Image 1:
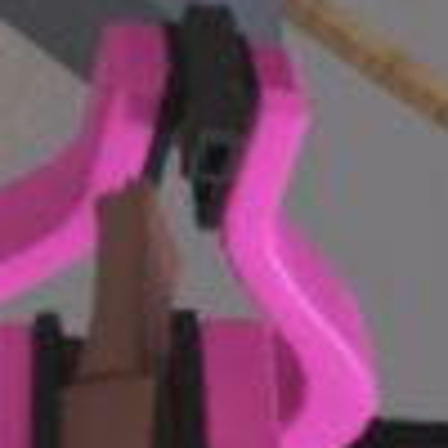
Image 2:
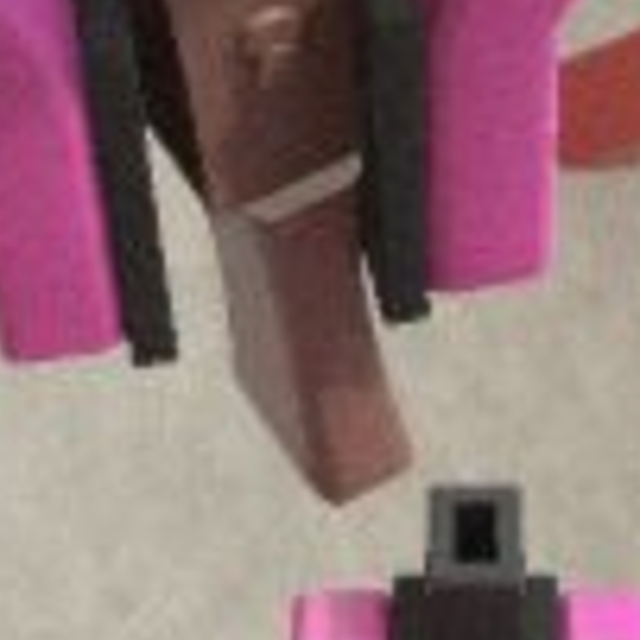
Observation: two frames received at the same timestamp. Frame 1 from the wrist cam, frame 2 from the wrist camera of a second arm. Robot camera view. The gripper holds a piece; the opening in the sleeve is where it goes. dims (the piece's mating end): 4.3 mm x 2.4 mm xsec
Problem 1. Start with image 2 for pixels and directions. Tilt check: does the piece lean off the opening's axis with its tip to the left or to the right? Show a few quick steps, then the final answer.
Tip at (336, 475)
30 mm back along its center line: (254, 116)
If it were straight, that would be at (308, 113)
The difference has a component of 54.2 px to the left
At about 20.31 px/mm, that's 54.2 / 20.31 = 2.7 mm
Its back end leans asin(2.7 / 30) = 5° that way, so its tip points to the right
Answer: Right
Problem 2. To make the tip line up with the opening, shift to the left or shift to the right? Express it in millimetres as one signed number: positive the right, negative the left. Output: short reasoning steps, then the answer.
Tip at (336, 475), opening at (475, 531)
Gap along the axis ≈ 6.0 mm
Pushed straight in, it lands at (341, 533)
Its miss has a component of 133.9 px to the left
Scale that way ≈ 16.36 px/mm
Offset = 133.9 / 16.36 = 8.2 mm
Answer: 8.2
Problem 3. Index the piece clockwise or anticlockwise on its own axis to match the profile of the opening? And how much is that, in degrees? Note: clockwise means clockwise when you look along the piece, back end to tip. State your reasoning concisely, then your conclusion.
Across its tip, its midline runs from (318, 485) to (354, 466)
Matched to the opening, that would run from (316, 476) to (357, 475)
So it's rolled about 31° anticlockwise
Answer: 31° clockwise
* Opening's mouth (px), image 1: (215, 159)
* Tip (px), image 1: (143, 189)
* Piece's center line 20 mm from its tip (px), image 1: (130, 334)
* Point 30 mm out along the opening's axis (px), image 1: (235, 376)
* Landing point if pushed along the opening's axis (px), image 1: (141, 150)
